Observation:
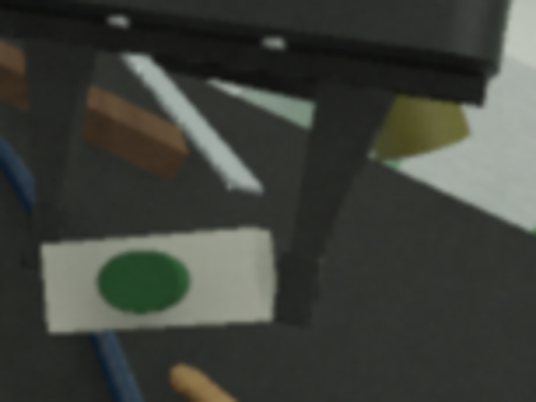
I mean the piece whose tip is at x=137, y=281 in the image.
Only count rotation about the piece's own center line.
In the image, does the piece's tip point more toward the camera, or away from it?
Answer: Toward
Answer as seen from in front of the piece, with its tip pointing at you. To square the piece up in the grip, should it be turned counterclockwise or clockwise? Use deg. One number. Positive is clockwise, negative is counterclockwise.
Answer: 15.6
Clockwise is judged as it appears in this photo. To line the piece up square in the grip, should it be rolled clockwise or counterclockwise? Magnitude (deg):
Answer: Clockwise, 15.6°
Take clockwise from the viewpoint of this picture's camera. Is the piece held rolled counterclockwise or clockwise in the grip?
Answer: Counterclockwise
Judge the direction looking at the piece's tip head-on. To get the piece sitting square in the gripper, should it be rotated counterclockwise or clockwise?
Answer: Clockwise
